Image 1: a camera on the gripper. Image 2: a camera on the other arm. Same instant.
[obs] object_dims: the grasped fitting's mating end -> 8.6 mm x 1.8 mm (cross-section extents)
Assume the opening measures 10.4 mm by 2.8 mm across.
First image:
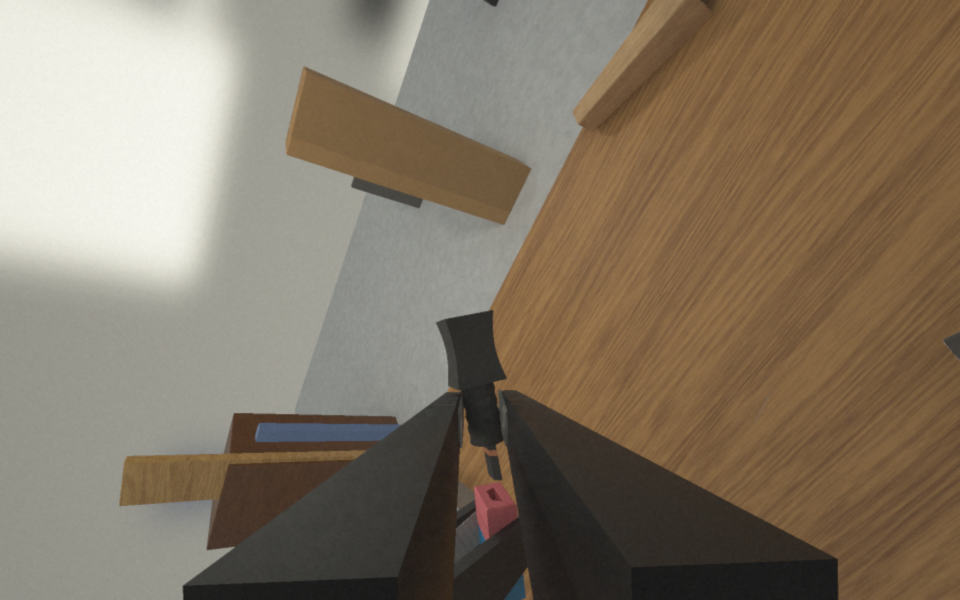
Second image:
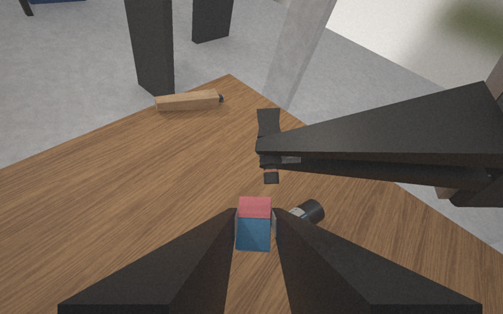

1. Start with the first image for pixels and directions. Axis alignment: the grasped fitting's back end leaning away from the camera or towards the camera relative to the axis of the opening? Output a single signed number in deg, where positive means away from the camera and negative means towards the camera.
3
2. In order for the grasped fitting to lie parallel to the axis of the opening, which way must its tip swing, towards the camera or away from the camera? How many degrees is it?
Away, 3°
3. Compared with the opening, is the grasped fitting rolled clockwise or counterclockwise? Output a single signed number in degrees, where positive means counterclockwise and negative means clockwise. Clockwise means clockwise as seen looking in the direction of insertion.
3
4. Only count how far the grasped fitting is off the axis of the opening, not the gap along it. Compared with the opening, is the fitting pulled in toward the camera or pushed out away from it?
Pulled in
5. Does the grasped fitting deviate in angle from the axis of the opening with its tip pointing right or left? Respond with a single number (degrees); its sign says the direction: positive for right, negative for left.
5
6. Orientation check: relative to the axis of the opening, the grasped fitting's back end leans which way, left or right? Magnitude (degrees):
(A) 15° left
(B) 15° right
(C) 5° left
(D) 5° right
C
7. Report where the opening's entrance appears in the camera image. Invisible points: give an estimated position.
[493, 494]
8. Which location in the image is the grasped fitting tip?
[494, 476]
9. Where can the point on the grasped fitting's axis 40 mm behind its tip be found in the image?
[466, 333]
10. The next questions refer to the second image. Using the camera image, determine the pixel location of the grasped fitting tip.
[271, 183]
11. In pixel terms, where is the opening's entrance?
[255, 198]
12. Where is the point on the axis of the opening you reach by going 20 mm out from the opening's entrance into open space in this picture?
[257, 165]
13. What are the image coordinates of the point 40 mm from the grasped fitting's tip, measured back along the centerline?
[268, 121]
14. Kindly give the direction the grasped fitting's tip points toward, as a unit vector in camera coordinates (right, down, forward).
[0.01, 0.92, -0.38]
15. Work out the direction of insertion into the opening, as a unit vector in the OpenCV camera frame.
[-0.06, 0.89, -0.45]
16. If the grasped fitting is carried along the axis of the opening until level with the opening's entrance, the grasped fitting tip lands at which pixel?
[271, 198]
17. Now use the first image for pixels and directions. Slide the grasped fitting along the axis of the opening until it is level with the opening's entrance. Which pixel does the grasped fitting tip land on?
[497, 507]
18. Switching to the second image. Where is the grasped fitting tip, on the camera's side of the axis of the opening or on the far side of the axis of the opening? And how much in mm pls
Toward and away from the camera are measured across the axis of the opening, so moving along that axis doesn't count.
Camera's side, 1.8 mm
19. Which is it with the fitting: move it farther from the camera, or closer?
Move it farther from the camera, 1.8 mm.
